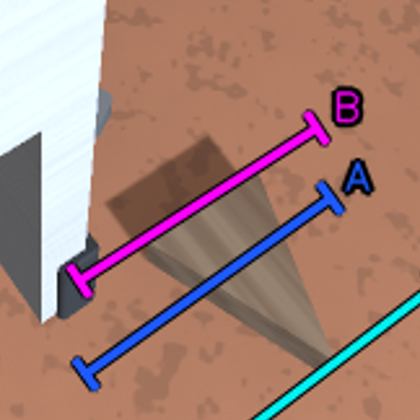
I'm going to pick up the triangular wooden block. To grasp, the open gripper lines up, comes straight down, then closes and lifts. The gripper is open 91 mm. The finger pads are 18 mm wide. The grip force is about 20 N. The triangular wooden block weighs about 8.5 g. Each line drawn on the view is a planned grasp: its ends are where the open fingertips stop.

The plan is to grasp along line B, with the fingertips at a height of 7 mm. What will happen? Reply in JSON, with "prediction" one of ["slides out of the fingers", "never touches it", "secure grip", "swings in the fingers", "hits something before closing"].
{"prediction": "secure grip"}
